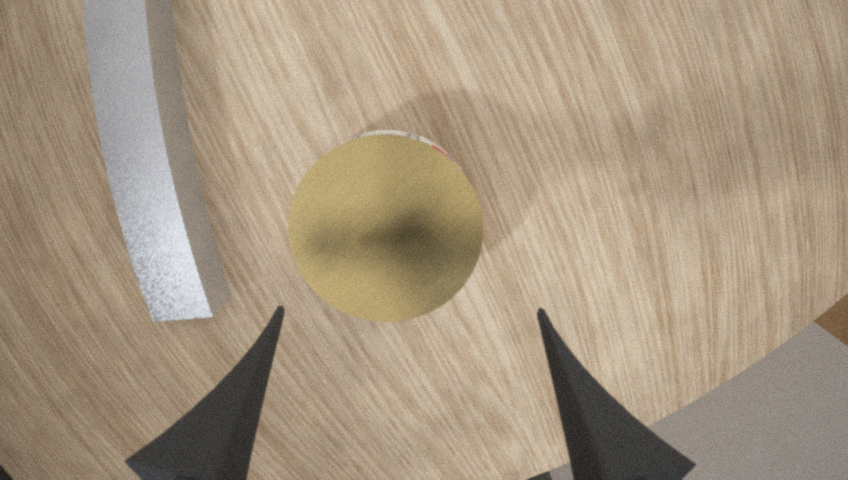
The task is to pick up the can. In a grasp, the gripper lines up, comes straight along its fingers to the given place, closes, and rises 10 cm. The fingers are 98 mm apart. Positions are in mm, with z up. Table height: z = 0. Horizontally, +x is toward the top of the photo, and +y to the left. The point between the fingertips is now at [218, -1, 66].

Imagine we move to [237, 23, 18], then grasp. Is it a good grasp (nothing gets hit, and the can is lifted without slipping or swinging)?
No
